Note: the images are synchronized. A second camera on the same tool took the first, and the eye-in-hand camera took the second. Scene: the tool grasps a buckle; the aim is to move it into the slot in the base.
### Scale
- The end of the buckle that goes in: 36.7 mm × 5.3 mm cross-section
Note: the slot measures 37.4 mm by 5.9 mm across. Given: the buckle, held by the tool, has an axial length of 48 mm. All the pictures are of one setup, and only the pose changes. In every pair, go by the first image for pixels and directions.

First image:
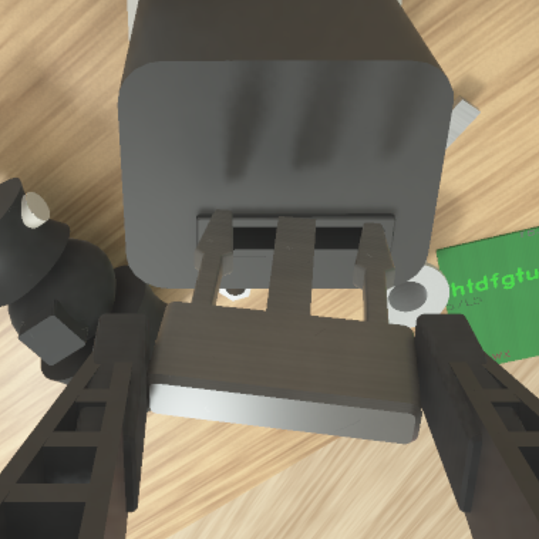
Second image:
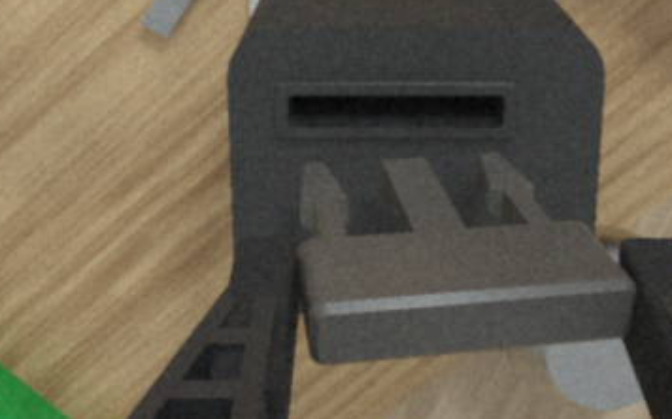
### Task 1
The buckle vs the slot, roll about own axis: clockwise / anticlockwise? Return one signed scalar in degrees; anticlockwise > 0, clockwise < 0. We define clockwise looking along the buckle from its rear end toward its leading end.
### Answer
0
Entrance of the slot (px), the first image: x=295, y=238
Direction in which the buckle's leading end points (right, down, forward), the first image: [0.15, -0.48, 0.86]

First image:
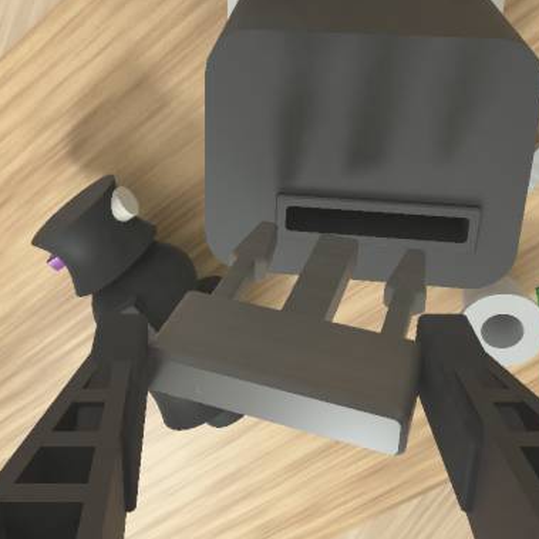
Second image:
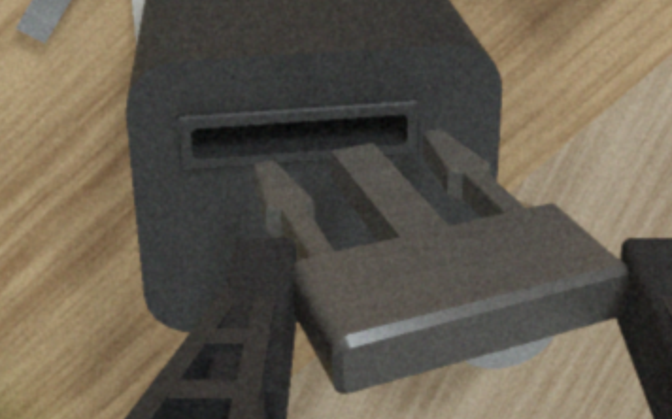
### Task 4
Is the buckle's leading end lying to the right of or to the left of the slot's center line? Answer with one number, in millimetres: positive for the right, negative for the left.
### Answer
-7.3
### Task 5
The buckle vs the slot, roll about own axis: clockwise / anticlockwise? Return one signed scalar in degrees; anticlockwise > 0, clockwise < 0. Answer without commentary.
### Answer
0
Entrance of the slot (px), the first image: x=375, y=224
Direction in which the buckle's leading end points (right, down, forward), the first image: [0.37, -0.37, 0.85]

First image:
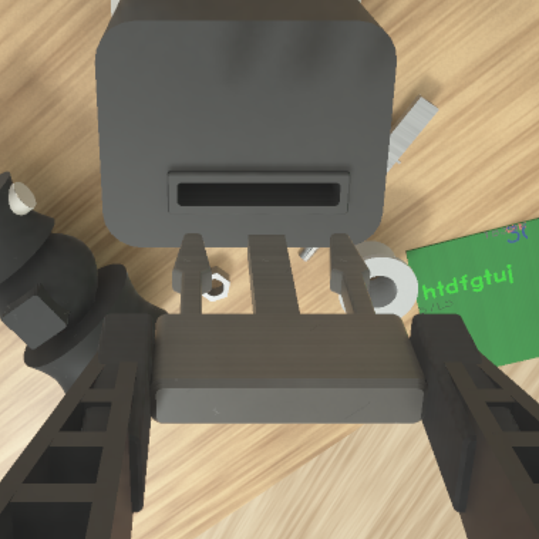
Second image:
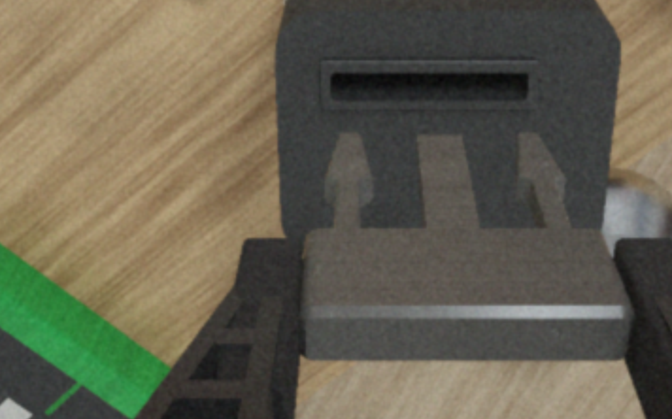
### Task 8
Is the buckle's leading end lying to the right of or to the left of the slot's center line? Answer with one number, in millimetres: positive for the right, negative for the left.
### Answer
0.0
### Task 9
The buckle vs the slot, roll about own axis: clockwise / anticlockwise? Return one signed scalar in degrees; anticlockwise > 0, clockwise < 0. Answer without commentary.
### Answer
0
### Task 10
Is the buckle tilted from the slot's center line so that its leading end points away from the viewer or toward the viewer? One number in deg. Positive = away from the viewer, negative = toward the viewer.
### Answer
0
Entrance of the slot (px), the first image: x=258, y=194
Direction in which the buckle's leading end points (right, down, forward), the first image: [0.00, -0.37, 0.93]

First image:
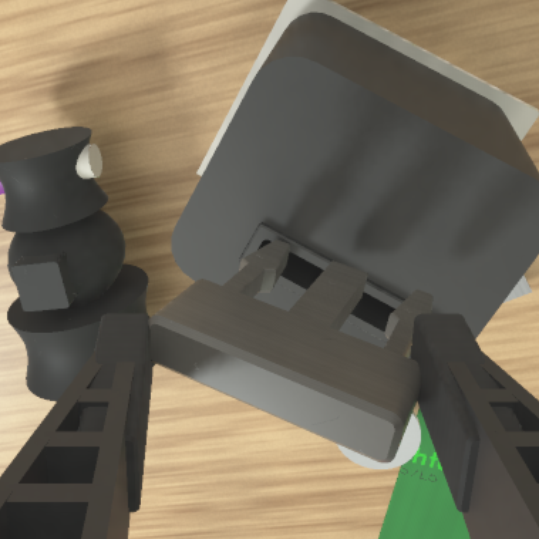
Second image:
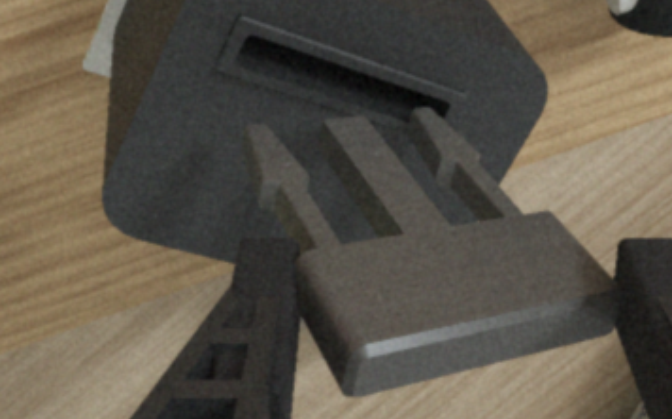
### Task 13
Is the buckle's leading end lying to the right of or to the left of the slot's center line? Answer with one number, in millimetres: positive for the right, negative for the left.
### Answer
1.9
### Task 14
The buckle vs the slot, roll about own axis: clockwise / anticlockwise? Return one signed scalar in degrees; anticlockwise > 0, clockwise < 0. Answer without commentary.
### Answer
16
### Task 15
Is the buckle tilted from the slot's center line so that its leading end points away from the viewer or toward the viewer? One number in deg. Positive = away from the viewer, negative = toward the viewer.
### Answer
5
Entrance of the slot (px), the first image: x=337, y=292
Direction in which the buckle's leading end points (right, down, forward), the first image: [0.42, -0.19, 0.89]

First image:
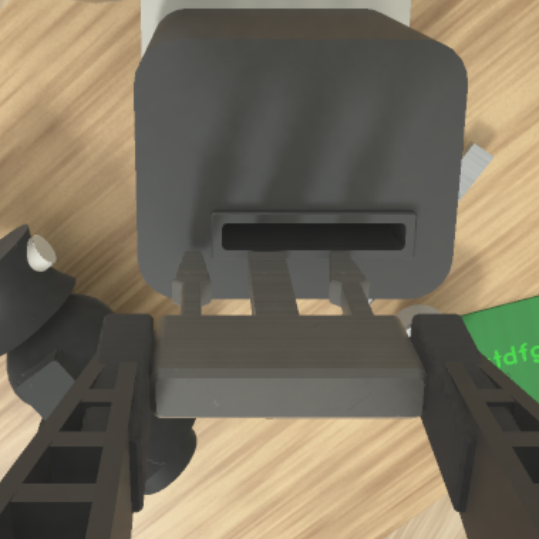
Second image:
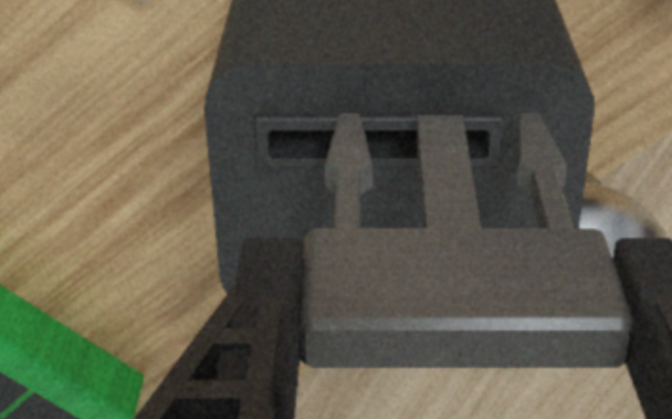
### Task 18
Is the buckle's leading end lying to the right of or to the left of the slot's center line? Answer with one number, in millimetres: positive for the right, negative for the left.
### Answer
-10.8
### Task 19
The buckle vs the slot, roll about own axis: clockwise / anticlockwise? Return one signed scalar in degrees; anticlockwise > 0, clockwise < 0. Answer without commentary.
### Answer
0
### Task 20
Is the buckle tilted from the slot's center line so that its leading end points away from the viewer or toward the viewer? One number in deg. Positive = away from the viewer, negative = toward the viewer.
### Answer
0
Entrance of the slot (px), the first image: x=313, y=236
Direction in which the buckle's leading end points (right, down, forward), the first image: [0.00, -0.26, 0.97]

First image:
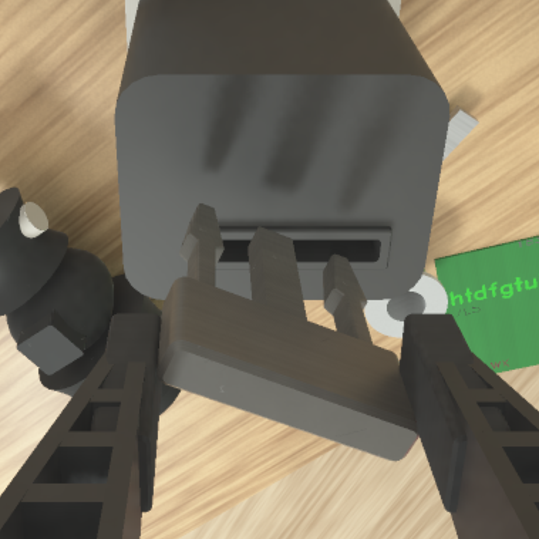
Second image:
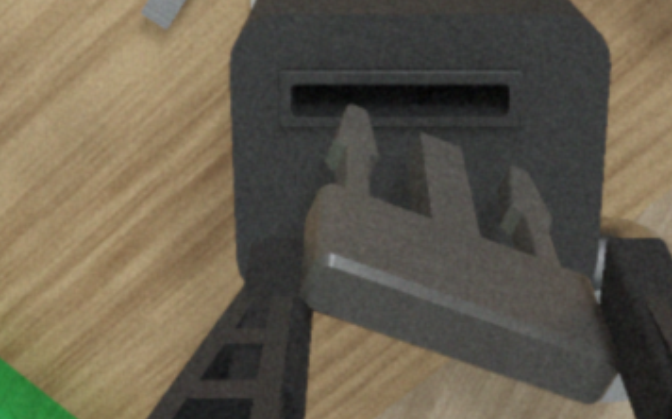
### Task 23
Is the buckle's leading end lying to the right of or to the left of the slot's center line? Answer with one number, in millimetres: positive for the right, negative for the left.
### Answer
-4.3
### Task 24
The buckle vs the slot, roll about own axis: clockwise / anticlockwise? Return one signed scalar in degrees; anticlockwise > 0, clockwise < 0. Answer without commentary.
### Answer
-23
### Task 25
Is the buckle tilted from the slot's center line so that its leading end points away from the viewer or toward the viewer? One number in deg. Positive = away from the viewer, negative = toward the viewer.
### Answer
6
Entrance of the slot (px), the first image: x=292, y=250
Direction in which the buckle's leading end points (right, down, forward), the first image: [0.01, -0.39, 0.92]
